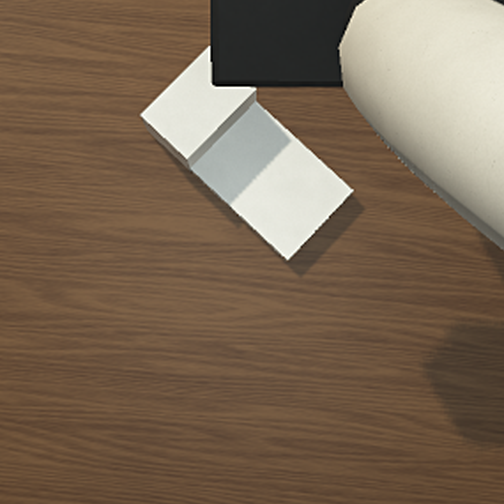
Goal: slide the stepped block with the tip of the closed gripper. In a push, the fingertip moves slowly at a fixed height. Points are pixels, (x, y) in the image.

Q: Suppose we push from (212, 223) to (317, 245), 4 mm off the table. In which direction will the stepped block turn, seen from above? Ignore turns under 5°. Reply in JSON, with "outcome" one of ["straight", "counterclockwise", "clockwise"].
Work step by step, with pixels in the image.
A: In the image, it goes mostly right.
The center of mass is at (226, 136).
The push's line passes below the center of mass.
Pushing right, below the center of mass, turns it counterclockwise.
Answer: {"outcome": "counterclockwise"}
